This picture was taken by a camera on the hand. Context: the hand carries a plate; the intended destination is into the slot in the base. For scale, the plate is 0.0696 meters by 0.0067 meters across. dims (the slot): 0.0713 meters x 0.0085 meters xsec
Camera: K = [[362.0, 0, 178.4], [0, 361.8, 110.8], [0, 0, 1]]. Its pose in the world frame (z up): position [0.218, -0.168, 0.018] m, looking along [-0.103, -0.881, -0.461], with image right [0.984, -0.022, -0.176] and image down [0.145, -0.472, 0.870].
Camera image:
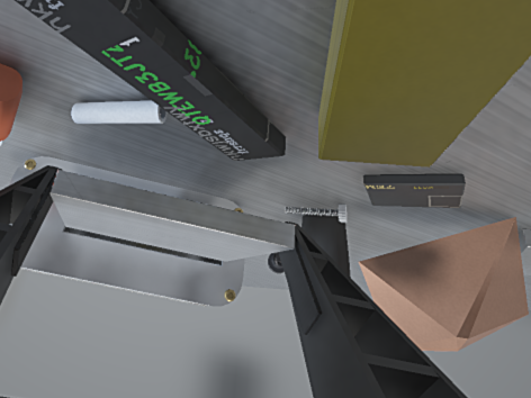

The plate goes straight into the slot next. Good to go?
Yes. It's lined up and straight, so slide it straight in.
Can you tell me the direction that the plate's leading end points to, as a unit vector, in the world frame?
[-0.23, -0.97, 0.00]
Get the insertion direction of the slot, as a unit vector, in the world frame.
[-0.23, -0.97, 0.00]
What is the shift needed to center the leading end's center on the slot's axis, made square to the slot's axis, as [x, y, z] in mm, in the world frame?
[-0.1, 0.0, 0.2]
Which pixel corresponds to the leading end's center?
(149, 236)
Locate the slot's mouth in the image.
(146, 238)
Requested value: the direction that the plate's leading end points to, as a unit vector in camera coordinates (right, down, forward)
[-0.21, 0.43, 0.88]
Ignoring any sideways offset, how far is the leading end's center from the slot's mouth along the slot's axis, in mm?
Unclear when looking along the axis: roughly 0 to 10 mm. A side view would help.
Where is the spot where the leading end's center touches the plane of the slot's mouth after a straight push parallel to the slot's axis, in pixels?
(146, 238)
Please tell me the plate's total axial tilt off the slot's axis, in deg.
0°
